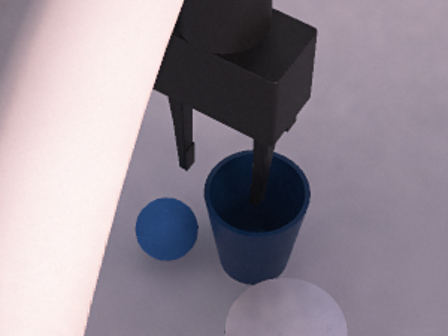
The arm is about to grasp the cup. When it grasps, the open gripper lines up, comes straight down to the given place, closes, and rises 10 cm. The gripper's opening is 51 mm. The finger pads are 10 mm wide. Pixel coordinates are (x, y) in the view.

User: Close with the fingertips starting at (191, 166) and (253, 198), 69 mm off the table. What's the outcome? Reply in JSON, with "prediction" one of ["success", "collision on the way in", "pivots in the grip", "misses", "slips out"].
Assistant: {"prediction": "success"}
